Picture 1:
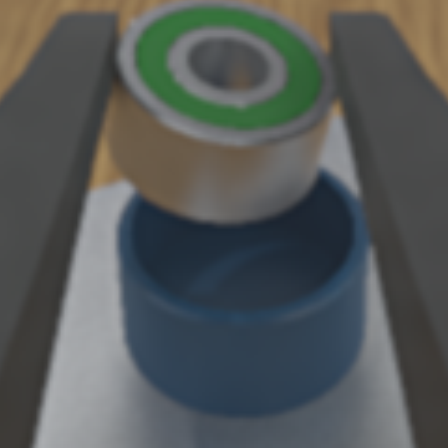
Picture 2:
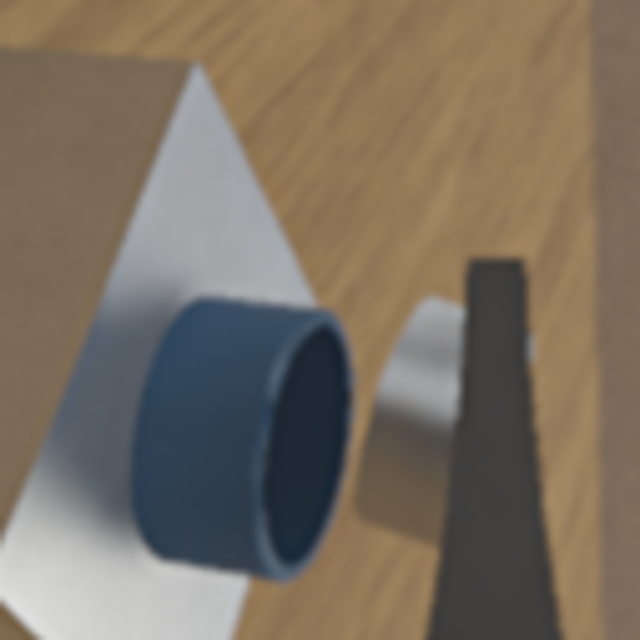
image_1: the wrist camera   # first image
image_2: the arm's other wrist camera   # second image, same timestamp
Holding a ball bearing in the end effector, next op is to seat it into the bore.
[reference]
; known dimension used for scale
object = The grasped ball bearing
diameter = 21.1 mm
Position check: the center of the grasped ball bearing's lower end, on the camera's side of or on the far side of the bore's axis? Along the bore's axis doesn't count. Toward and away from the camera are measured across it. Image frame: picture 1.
Far side
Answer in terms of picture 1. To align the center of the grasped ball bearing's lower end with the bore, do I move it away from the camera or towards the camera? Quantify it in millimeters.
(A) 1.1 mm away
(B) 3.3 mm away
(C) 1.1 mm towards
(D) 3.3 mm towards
D
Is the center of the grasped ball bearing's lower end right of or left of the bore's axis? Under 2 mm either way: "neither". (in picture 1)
Left
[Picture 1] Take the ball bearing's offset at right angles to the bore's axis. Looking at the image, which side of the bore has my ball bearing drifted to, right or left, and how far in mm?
Left, 2.7 mm
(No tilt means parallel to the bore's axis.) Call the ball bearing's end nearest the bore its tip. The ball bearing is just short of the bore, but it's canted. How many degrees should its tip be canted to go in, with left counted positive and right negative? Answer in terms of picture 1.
-10°
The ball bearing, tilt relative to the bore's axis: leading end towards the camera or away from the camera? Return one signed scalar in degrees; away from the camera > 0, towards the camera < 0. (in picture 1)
4
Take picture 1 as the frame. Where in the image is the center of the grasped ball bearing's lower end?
(212, 140)
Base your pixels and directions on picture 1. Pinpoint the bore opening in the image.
(242, 225)
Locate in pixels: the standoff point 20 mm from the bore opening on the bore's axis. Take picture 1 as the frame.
(238, 54)
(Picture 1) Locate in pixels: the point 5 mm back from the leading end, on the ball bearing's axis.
(220, 100)
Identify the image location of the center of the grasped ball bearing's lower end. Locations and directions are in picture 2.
(399, 409)
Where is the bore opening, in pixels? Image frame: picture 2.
(310, 443)
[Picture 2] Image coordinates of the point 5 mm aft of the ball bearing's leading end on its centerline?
(450, 426)
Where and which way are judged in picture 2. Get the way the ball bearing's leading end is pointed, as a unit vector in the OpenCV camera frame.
[-0.94, -0.25, 0.24]
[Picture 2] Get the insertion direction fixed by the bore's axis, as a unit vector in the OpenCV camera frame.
[-0.96, -0.06, 0.28]
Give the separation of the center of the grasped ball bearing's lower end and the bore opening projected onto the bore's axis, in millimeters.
7.9
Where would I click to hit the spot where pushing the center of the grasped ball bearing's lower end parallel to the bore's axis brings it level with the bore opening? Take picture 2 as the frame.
(319, 398)
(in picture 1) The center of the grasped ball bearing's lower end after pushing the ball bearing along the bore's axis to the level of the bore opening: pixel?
(214, 203)
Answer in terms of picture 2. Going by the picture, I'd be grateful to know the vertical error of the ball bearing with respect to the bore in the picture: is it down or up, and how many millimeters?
Up, 4.2 mm
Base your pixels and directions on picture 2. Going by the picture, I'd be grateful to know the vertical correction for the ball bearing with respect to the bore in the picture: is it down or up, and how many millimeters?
Down, 4.2 mm
